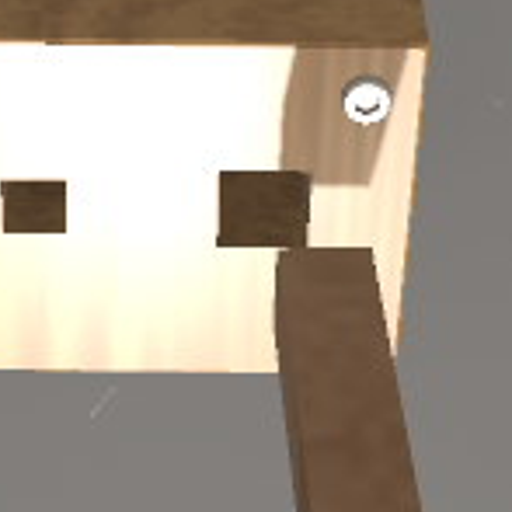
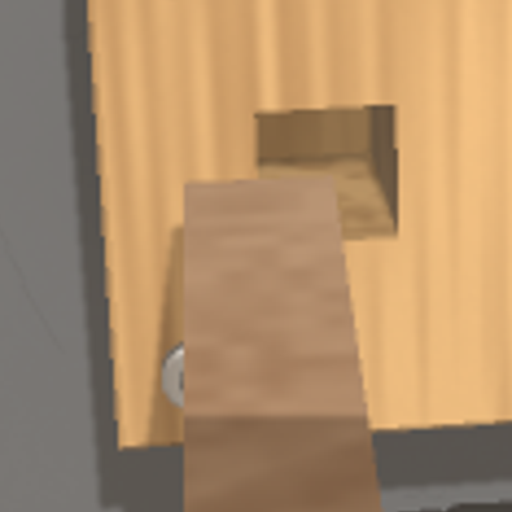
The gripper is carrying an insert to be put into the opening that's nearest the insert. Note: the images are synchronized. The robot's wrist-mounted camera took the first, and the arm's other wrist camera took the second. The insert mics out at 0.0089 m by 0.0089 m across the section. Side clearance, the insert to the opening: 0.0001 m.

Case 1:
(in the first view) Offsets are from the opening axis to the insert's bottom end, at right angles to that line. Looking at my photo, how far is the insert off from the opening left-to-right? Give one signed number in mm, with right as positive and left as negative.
+5.1 mm
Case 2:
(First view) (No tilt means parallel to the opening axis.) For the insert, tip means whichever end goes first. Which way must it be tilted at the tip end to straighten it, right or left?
right
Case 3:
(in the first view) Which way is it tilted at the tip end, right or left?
left
